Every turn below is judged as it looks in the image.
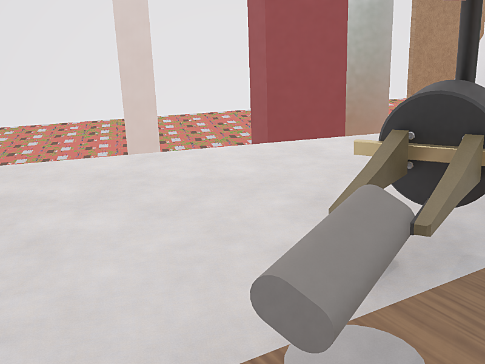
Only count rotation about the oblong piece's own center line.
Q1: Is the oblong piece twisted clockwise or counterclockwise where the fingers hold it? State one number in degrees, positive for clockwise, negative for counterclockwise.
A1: 29
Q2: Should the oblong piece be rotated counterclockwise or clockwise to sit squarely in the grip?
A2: Counterclockwise
